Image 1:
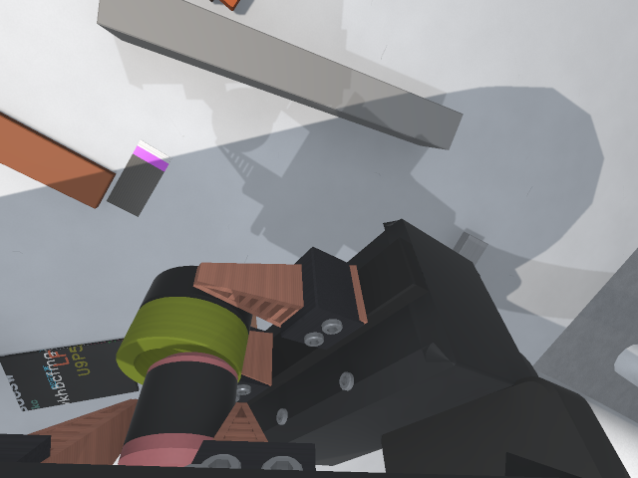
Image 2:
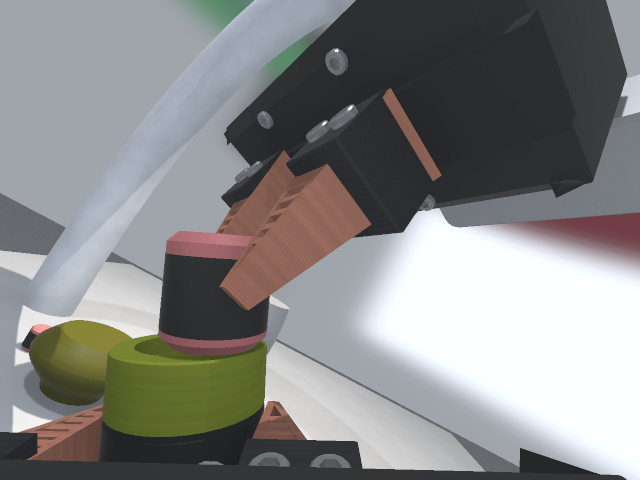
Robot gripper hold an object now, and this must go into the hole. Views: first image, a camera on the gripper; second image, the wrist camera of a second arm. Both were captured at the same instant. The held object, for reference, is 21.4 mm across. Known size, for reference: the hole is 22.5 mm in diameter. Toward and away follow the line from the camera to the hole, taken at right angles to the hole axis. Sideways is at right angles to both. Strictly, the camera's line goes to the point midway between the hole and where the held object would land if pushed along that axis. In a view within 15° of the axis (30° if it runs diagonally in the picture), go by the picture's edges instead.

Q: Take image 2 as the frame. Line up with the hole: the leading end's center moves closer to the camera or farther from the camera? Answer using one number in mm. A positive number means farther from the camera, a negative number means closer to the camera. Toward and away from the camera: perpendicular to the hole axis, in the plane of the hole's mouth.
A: 3.8
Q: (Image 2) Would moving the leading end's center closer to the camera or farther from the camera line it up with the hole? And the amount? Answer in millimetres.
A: farther, 3.8 mm
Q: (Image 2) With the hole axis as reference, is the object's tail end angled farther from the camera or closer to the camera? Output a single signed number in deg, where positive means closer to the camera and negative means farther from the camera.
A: 4.7
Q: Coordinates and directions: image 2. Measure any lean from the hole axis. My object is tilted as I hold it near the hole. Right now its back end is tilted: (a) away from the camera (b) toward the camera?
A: b
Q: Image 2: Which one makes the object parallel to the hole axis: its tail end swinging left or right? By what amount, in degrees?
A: left, 1.4°
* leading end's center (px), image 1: (195, 369)
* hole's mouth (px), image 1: (179, 371)
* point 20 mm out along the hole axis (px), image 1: (149, 461)
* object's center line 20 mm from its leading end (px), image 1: (175, 462)
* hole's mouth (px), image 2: (193, 343)
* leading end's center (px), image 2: (213, 342)
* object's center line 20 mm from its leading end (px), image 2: (222, 246)
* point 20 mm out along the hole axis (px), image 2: (199, 250)
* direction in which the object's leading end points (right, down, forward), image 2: [-0.08, 1.00, -0.03]
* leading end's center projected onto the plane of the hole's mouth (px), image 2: (213, 346)
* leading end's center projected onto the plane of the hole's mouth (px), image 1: (196, 366)
